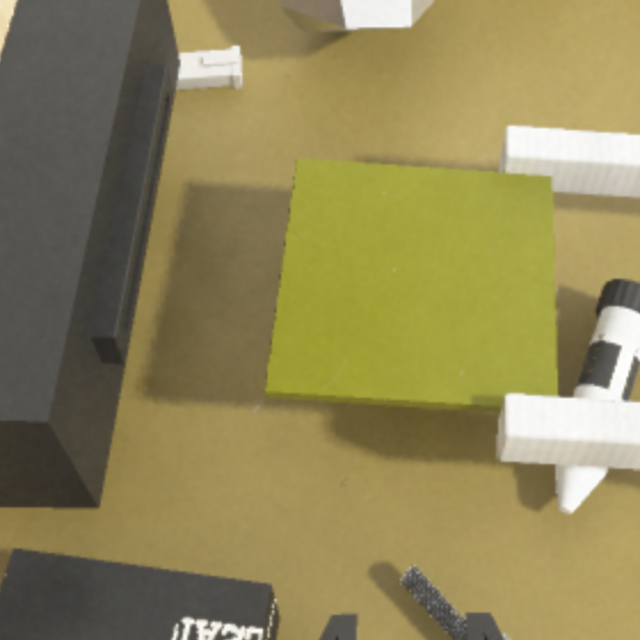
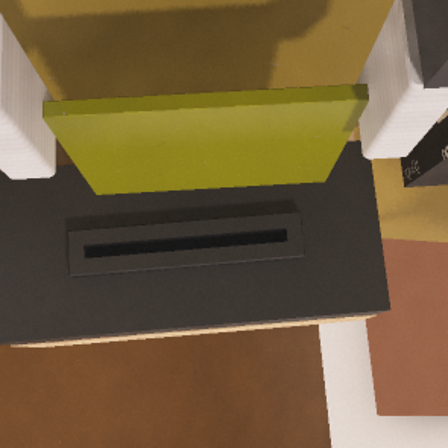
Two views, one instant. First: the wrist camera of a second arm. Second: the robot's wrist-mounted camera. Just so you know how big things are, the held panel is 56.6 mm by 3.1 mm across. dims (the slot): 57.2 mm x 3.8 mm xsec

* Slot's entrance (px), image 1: [148, 205]
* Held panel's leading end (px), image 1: [281, 270]
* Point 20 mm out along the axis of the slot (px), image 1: [241, 208]
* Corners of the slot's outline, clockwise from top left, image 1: [167, 92], [169, 101], [126, 333], [123, 325]
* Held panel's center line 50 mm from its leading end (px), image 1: [508, 285]
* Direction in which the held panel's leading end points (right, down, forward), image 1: [-1.00, -0.07, -0.04]
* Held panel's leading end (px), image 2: [211, 182]
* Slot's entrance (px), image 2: [185, 243]
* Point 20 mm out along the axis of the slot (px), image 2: [179, 232]
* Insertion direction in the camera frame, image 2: [0.02, 0.26, 0.97]
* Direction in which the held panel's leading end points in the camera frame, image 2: [-0.01, 0.28, 0.96]
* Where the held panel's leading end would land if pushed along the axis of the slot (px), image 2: [215, 204]
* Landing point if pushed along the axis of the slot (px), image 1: [148, 265]
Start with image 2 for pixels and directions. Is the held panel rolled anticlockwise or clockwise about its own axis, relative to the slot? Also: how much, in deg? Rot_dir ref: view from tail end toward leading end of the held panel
Clockwise, 1°
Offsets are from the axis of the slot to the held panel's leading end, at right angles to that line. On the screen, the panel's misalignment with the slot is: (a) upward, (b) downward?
(a) upward
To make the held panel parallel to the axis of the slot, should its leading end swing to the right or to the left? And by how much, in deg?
Right, 2°
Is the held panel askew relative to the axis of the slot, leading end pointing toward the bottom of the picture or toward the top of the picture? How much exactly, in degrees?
Down, 1°
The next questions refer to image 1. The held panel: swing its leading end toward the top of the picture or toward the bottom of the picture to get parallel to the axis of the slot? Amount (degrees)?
Down, 2°
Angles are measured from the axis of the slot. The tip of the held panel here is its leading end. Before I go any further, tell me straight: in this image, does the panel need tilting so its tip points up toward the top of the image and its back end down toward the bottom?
No
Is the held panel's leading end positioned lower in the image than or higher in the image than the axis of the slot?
Lower
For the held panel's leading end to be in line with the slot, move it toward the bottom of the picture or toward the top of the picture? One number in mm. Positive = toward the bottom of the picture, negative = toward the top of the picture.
-13
